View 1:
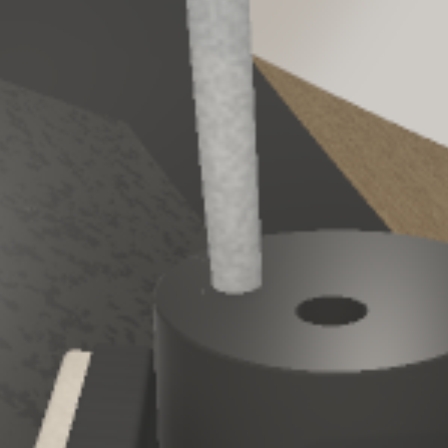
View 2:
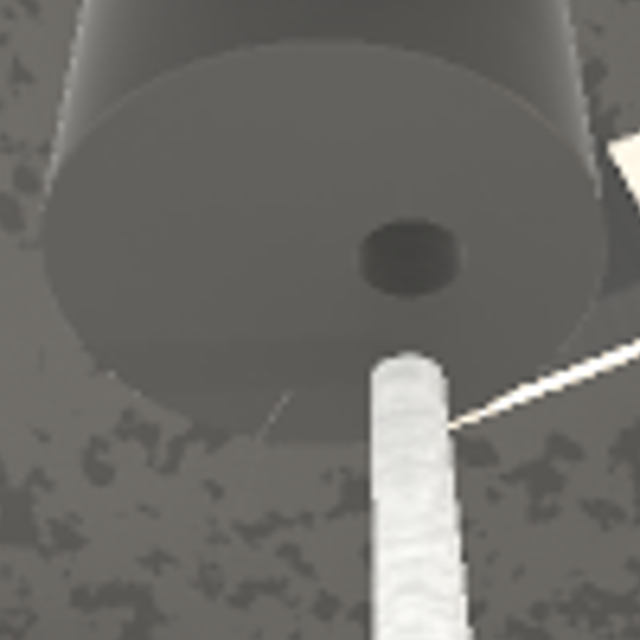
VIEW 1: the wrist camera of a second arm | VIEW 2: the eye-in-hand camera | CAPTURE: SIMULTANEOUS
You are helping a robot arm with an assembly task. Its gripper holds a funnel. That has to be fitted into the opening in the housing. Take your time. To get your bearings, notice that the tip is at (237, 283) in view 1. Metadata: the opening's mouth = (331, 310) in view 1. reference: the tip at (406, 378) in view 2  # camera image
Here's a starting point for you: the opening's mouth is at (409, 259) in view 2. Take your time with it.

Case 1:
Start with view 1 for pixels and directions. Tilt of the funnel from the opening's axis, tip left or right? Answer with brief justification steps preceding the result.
Tip at (237, 283)
30 mm back along its center line: (220, 38)
If it were straight, that would be at (236, 37)
The difference has a component of 16.4 px left
At about 8.97 px/mm, that's 16.4 / 8.97 = 1.8 mm
Its rear end leans asin(1.8 / 30) = 3° that way, so its tip points right
Final answer: right
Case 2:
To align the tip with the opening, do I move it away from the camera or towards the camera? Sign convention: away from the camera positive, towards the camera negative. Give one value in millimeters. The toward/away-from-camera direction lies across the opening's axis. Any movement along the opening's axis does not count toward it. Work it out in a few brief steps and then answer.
View 1: tip at (237, 283), opening at (331, 310)
View 2: tip at (406, 378), opening at (409, 259)
Let g be the gap along the axis, d the offset away from view 1's camera, and s the offset to the right in view 1
s ≈ -10.7 mm
In view 1 it looks 3.1 mm out along the axis: 0.9 g + 0.43 d + 0.03 s = 3.1
In view 2 it looks -0.6 mm across the axis (right is positive): -0.98 d - 0.2 s = -0.6
Solving: g = 2.5 mm, d = 2.8 mm
Final answer: -2.8
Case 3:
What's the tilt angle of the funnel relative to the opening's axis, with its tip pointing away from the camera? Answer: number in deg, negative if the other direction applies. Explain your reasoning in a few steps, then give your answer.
If it were straight, the funnel would be seen about 66° from end-on
It's seen about 66° from end-on
Its rear end leans 66 - 66 = 0°
Final answer: 0
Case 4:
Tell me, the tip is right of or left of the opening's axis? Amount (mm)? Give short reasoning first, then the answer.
Tip at (237, 283), opening at (331, 310)
Gap along the axis ≈ 2.4 mm
Pushed straight in, it lands at (237, 300)
Its miss has a component of 94.2 px left
Scale that way ≈ 8.78 px/mm
Offset = 94.2 / 8.78 = 10.7 mm
Final answer: left, 10.7 mm
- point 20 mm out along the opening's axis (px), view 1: (334, 149)
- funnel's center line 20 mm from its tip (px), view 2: (419, 592)
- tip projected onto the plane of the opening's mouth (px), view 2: (406, 356)
